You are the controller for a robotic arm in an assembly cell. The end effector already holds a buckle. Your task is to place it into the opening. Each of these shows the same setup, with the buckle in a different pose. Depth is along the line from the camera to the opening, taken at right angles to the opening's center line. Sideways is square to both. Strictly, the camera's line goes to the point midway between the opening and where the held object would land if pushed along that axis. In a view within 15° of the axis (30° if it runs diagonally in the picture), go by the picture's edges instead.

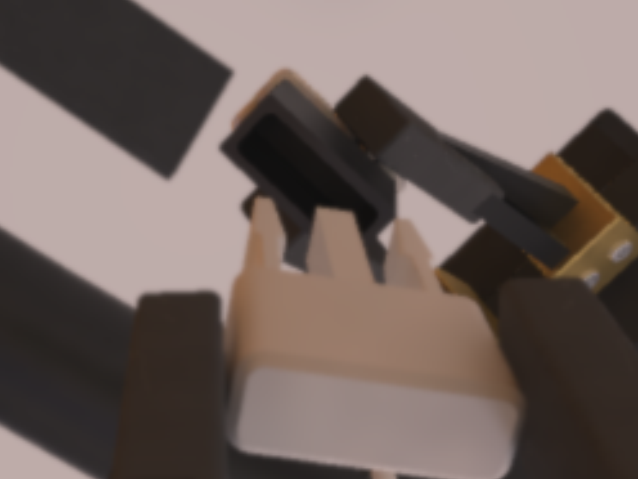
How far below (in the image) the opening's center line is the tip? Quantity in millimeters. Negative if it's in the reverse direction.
2
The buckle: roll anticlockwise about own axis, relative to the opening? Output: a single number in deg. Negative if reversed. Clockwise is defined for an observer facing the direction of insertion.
32.8

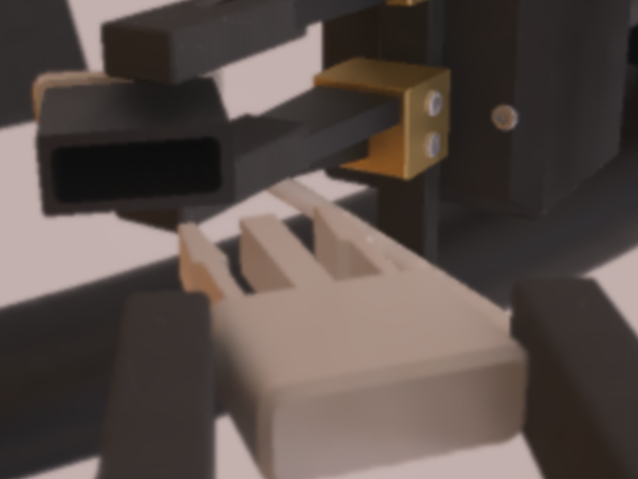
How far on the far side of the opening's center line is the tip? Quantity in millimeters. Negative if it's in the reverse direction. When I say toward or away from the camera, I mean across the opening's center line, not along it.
7
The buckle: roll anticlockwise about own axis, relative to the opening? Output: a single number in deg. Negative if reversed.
0.0

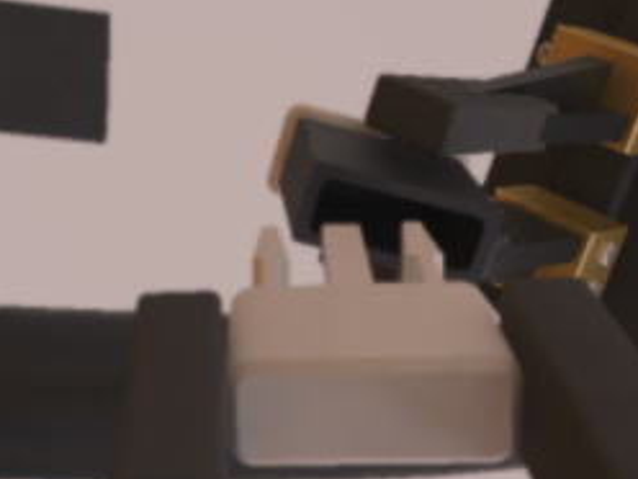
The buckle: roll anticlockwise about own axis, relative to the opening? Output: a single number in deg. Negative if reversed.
18.1

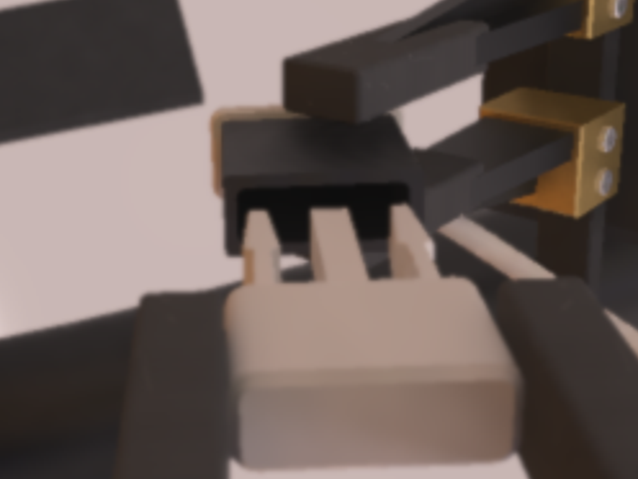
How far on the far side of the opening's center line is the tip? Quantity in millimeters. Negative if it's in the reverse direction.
0
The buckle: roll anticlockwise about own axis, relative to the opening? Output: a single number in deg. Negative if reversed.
0.0
